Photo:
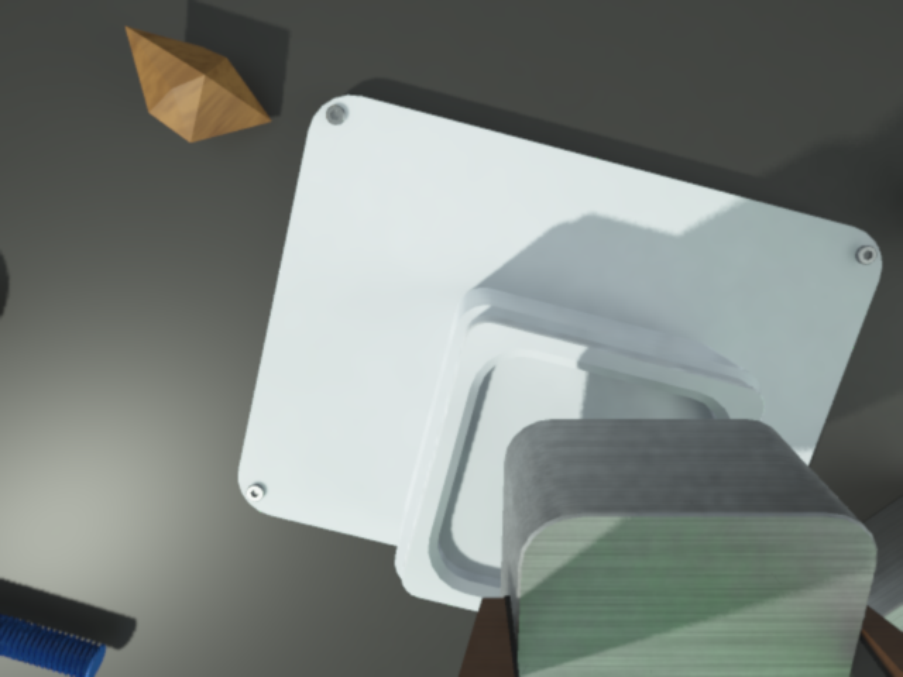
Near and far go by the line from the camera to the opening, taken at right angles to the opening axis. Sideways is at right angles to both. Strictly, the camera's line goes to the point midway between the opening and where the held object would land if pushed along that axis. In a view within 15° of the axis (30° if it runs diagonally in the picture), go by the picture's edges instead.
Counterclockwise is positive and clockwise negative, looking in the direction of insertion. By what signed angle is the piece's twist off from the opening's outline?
+14°
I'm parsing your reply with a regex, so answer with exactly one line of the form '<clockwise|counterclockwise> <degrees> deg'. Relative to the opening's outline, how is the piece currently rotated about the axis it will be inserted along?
counterclockwise 14 deg
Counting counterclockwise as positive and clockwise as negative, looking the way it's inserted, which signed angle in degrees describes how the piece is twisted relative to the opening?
14°
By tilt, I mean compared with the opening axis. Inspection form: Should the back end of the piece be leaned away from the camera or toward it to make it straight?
The back end should be leaned 7° toward the camera.
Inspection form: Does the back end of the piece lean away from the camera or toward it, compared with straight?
The back end leans 7° away from the camera.
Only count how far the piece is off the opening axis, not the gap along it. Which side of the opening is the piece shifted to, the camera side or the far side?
The far side, 5.1 mm.
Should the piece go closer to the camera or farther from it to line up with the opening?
Closer
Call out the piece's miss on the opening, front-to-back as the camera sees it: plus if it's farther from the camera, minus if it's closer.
+5.1 mm
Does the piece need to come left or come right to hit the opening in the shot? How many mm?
Left, 7.0 mm
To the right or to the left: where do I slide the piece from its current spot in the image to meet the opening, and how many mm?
To the left, 7.0 mm
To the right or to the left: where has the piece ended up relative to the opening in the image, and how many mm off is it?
To the right, 7.0 mm
